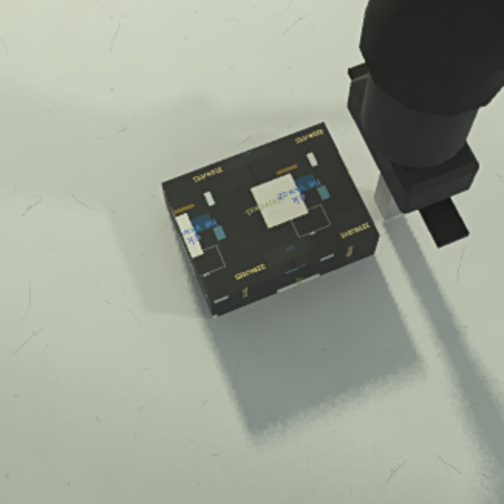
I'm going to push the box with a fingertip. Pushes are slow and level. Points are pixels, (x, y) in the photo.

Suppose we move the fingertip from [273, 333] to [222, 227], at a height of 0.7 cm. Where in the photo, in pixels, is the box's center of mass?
[269, 219]

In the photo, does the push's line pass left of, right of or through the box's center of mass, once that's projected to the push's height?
Left of it

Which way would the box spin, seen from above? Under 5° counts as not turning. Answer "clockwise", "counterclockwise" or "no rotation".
clockwise
